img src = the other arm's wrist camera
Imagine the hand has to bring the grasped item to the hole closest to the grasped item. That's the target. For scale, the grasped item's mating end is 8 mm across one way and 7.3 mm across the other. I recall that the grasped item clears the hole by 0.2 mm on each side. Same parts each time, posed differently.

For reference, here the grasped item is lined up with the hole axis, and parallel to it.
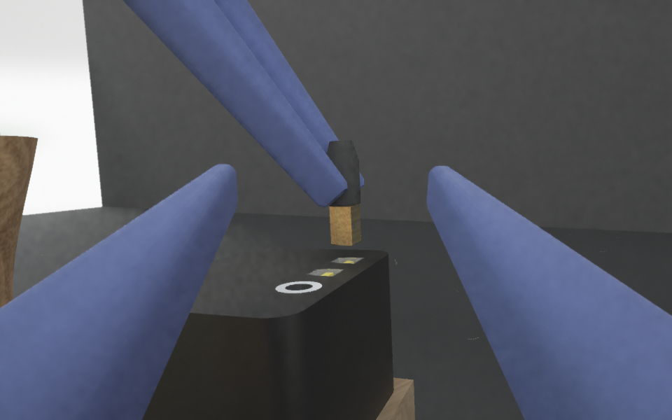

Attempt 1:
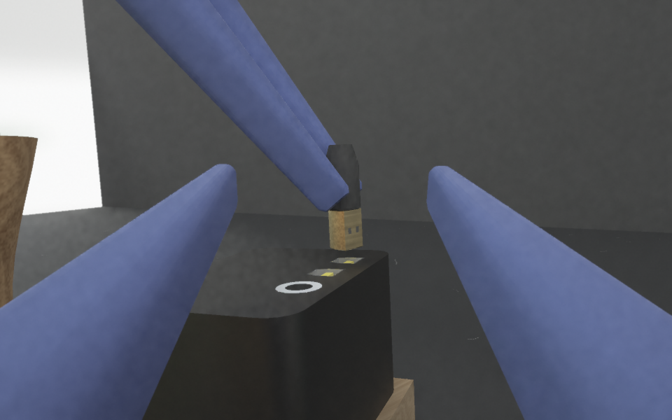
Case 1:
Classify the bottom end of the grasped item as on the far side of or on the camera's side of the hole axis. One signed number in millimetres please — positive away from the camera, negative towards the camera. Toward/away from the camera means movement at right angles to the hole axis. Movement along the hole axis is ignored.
-1.4
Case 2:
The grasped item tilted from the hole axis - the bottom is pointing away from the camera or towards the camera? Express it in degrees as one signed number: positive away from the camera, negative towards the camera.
0.0
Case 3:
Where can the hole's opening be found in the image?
(346, 260)
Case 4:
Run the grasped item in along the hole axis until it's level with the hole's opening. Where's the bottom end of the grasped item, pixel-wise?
(345, 261)
